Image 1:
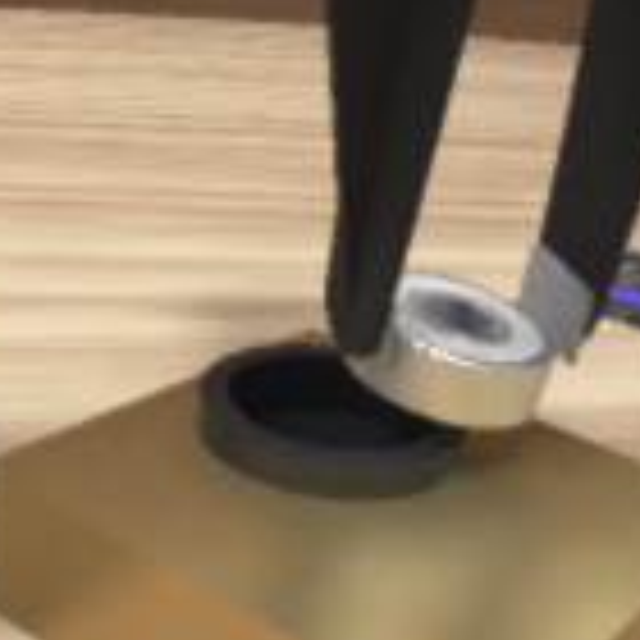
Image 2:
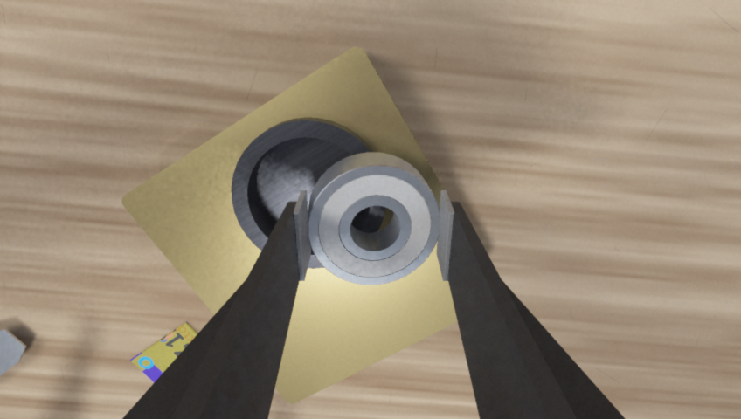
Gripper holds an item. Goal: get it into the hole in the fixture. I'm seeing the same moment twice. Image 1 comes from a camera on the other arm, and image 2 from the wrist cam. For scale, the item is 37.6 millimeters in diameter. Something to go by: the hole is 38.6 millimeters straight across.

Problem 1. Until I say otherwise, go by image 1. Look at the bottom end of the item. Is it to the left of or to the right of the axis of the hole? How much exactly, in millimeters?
18.0 mm right
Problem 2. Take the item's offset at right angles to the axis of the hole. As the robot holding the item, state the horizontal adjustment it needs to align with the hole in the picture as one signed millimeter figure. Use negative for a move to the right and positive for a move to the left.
+18.0 mm
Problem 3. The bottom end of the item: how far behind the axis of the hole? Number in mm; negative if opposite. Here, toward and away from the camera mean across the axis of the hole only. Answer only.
7.4
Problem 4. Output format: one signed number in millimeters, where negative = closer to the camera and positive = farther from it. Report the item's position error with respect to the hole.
7.4
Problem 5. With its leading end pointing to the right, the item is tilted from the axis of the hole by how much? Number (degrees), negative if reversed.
-8
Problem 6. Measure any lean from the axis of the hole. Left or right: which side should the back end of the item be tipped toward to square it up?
Left
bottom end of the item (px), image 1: (439, 372)
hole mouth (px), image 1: (333, 399)
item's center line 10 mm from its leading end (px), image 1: (457, 324)
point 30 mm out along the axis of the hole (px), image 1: (358, 243)
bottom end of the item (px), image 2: (370, 211)
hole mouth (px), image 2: (309, 198)
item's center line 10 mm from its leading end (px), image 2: (374, 226)
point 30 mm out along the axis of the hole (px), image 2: (292, 234)
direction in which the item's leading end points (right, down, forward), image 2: [-0.12, -0.41, 0.91]
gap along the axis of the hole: 5.5 mm
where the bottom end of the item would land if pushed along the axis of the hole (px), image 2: (370, 206)
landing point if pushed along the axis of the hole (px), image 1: (434, 399)
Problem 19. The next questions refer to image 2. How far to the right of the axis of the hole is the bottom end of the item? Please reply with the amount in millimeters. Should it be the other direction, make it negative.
19.4
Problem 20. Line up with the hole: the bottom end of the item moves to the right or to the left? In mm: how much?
19.4 mm left
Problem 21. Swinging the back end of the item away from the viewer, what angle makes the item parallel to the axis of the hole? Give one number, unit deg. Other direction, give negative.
-3
